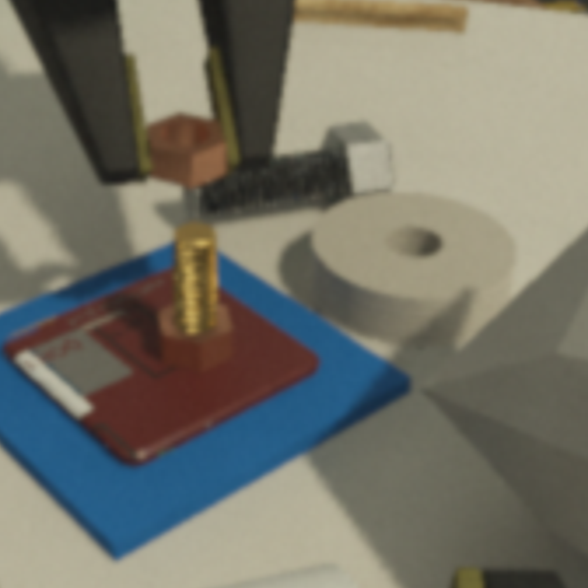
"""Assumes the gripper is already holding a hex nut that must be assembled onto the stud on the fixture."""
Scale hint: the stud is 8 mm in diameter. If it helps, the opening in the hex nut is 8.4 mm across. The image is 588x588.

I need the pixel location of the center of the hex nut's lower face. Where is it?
[185, 166]
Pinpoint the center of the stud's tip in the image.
[195, 233]
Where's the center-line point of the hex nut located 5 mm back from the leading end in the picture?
[185, 142]
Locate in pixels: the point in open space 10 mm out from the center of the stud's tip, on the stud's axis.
[195, 183]
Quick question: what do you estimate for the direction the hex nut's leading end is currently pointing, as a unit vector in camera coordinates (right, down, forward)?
[-0.03, 0.82, 0.57]
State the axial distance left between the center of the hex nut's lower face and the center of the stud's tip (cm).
1.1 cm
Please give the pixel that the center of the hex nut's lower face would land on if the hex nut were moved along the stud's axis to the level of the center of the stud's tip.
[185, 221]
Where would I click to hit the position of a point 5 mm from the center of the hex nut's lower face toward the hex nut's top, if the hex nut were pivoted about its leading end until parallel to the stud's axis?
[185, 141]
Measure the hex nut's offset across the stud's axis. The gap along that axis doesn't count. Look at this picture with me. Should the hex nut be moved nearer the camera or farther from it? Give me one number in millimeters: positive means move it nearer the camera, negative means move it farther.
+4 mm
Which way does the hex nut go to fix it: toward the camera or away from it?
Toward the camera, 4 mm.
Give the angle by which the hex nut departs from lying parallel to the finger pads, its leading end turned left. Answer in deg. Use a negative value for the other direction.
0
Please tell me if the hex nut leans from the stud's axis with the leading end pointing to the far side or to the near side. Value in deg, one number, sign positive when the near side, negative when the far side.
-4
